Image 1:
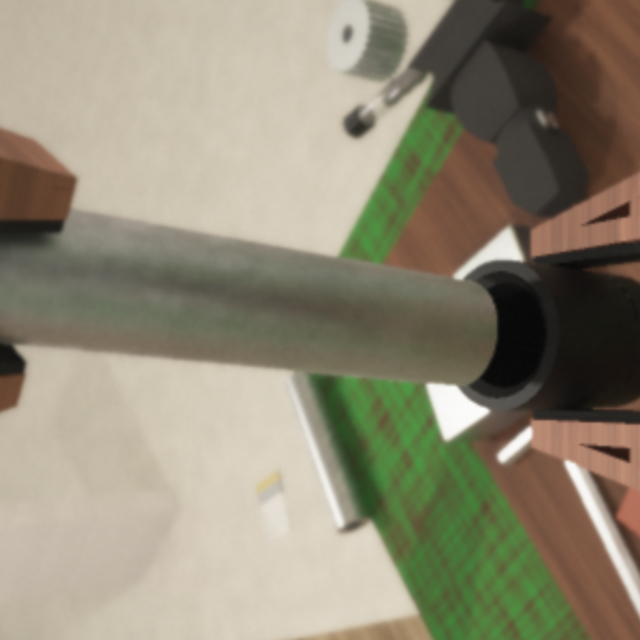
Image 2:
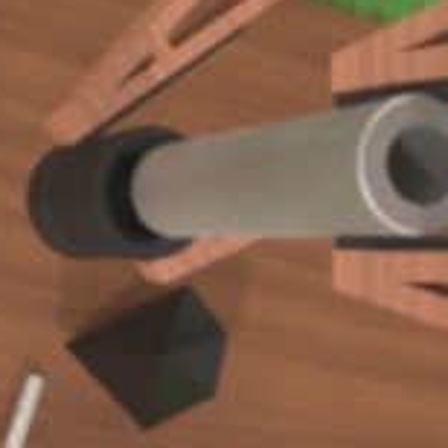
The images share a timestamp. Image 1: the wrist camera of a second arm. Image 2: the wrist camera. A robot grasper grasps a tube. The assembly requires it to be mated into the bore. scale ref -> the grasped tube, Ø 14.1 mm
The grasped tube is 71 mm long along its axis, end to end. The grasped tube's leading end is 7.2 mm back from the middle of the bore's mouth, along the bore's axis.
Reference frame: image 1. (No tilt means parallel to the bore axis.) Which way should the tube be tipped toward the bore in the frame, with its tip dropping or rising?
rising

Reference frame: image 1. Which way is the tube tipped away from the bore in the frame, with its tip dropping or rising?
dropping

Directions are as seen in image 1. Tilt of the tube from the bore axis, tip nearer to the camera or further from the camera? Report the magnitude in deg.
Nearer, 8°

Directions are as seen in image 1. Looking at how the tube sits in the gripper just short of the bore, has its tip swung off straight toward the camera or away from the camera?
Its tip has swung 8° toward the camera.
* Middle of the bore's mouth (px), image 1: [496, 335]
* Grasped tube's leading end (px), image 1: [461, 333]
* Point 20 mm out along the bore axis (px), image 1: [390, 329]
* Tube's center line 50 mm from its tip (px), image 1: [81, 281]
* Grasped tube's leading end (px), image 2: [176, 190]
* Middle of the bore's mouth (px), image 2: [154, 192]
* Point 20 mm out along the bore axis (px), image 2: [219, 185]
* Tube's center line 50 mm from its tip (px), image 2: [326, 174]
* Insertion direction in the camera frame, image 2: [-0.47, 0.03, 0.88]
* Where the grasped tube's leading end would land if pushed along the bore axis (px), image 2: [154, 192]
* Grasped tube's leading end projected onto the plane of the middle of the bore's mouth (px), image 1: [496, 335]

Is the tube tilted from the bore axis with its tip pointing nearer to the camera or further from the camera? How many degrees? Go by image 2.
Further, 9°

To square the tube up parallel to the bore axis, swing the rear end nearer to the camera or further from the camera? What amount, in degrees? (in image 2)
Further, 9°
